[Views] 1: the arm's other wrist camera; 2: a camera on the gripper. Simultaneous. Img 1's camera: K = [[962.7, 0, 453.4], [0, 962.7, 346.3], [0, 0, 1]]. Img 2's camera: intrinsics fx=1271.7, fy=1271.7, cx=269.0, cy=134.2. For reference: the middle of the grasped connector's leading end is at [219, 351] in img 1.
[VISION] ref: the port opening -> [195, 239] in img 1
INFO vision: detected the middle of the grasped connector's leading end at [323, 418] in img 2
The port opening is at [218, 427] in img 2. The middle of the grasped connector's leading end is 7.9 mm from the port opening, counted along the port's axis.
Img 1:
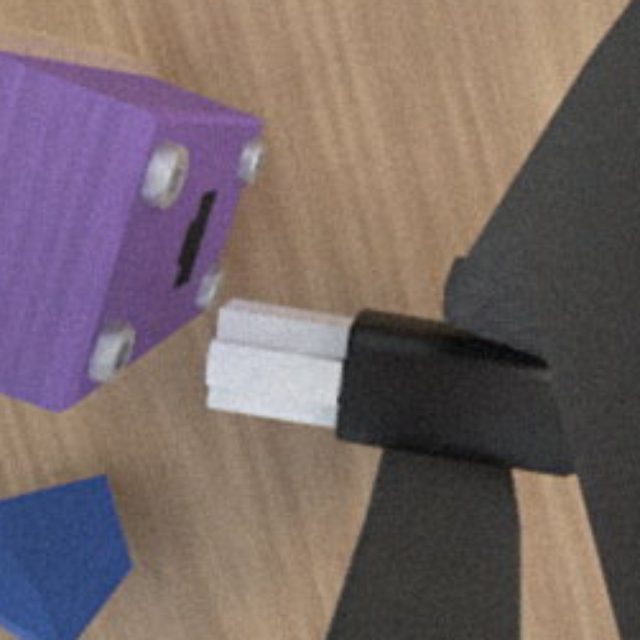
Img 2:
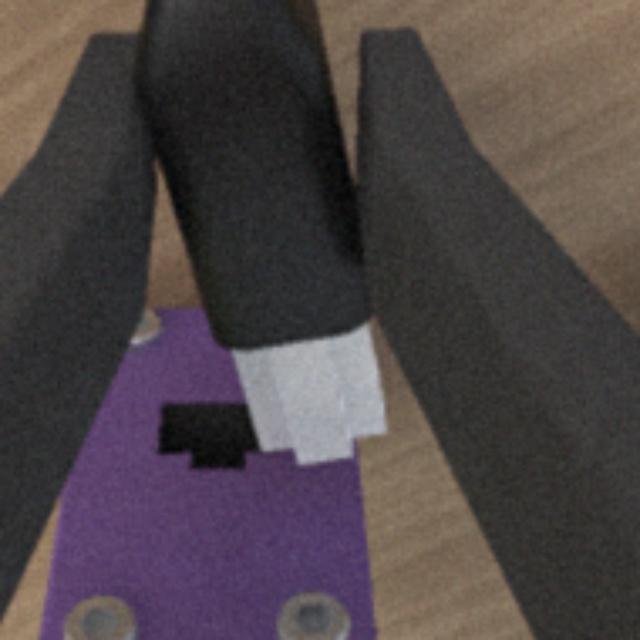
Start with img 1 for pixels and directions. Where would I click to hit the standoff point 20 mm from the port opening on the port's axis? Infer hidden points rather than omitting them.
[352, 296]

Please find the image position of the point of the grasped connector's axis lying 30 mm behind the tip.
[474, 393]

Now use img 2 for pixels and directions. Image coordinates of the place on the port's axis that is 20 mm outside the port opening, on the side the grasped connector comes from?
[213, 271]

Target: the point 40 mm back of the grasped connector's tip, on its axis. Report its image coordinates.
[230, 54]

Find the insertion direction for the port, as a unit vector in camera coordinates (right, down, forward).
[0.01, 0.85, 0.53]

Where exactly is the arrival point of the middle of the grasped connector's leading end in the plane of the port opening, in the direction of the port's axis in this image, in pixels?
[321, 477]

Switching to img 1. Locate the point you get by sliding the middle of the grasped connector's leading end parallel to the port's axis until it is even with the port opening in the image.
[153, 328]

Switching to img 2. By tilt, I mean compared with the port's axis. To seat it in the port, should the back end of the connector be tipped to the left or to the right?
right

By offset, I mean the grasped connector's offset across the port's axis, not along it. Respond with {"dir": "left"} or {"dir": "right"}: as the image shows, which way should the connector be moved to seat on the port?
{"dir": "left"}

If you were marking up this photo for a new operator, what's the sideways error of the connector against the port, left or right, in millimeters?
Right, 10.2 mm

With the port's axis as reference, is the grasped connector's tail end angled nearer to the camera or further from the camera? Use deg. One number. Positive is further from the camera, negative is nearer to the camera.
-1.2

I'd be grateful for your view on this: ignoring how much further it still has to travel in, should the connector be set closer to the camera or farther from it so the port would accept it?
farther

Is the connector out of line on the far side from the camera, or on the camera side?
On the camera side, 6.9 mm.
